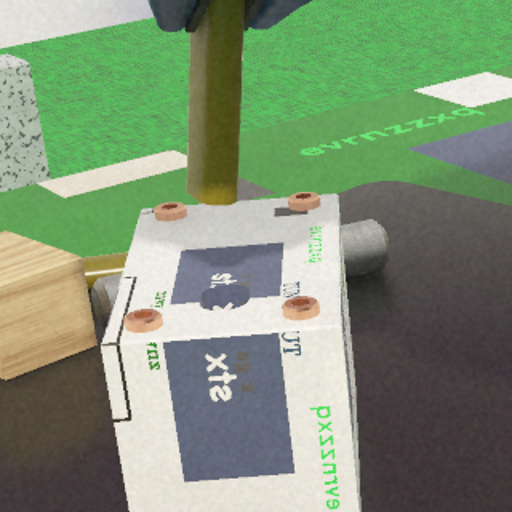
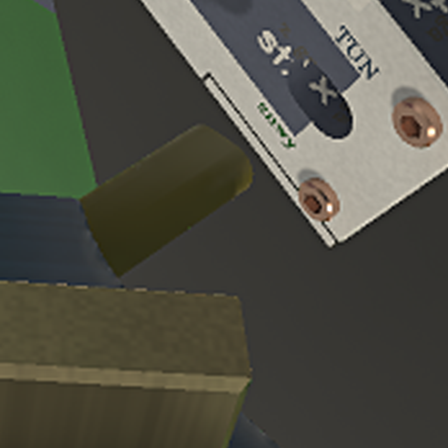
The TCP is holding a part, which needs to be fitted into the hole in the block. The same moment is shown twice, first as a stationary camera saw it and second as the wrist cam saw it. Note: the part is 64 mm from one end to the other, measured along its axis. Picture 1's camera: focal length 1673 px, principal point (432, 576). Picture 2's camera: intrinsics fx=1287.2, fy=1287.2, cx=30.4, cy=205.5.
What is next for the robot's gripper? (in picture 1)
Tilt the part's back end 9° left and 2° to the far side, pivoting on its tip. Roll it 24° clockwise, as seen from its back end. Shift the part 0.6 mm to the near side. Then slide it straight in.
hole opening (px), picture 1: (224, 297)
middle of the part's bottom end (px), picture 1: (211, 195)
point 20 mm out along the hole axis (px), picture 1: (206, 160)
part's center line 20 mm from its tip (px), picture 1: (216, 49)
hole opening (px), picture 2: (319, 99)
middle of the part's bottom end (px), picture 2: (219, 158)
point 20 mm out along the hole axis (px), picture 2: (187, 185)
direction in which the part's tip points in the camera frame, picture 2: [0.71, -0.44, 0.55]
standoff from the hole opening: 14.9 mm
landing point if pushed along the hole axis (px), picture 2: (315, 94)
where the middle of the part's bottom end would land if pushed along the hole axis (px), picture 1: (225, 295)
